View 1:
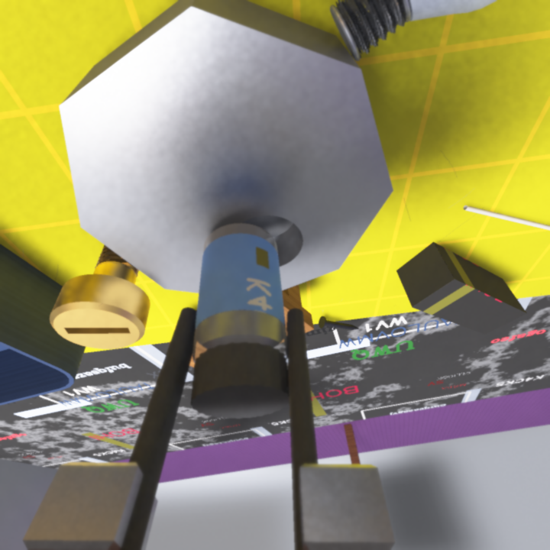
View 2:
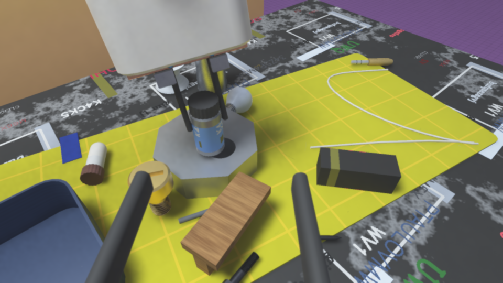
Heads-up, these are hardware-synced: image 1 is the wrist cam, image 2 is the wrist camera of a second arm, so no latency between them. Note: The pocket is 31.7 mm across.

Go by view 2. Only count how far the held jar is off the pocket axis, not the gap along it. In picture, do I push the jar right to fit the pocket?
Yes
